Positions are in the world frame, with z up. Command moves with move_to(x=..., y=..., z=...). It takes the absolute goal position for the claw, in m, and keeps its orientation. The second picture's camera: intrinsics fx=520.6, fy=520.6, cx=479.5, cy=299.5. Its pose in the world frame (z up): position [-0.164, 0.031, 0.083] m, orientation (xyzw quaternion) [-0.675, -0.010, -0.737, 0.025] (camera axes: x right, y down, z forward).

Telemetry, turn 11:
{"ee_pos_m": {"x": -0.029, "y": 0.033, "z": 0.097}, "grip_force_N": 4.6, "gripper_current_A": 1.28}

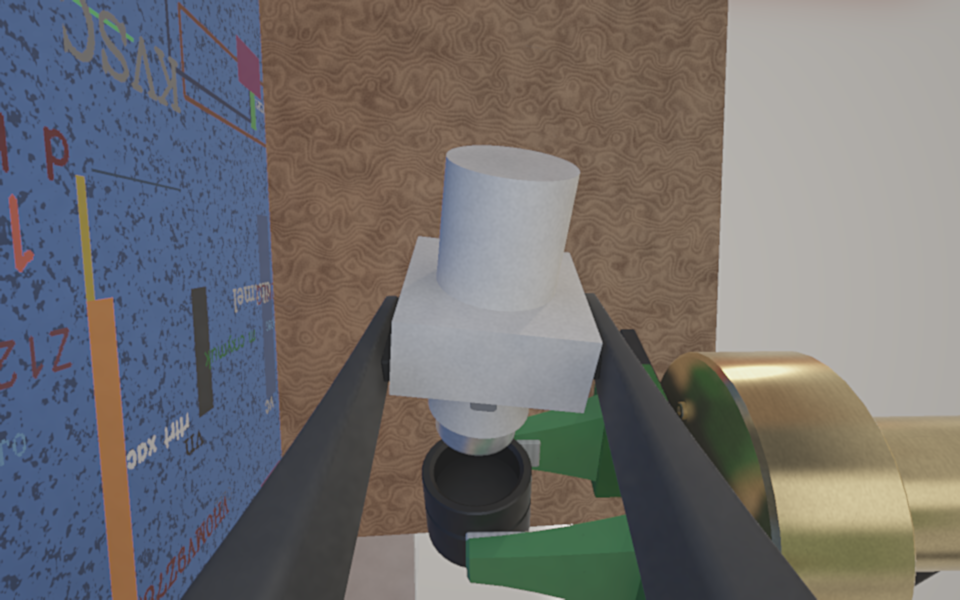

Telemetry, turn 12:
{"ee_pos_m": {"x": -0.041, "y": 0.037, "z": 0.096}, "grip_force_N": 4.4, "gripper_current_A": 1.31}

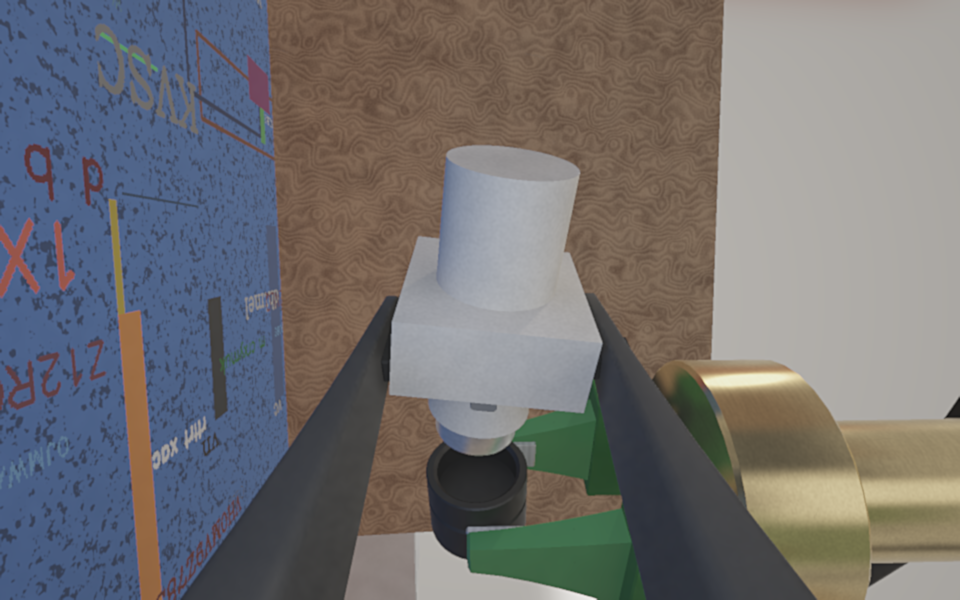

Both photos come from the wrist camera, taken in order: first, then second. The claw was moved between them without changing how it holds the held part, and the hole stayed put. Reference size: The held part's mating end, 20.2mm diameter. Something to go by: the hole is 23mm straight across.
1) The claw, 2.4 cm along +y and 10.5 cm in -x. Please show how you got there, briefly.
Now at {"x": -0.041, "y": 0.037, "z": 0.096}
Move by {"x": -0.105, "y": 0.024, "z": 0.000}
x: -0.041 - 0.105 = -0.146
y: 0.037 + 0.024 = 0.061
z: 0.096 + 0.000 = 0.096
=> move_to(x=-0.146, y=0.061, z=0.096)
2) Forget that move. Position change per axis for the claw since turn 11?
{"x": -0.012, "y": 0.004, "z": -0.001}
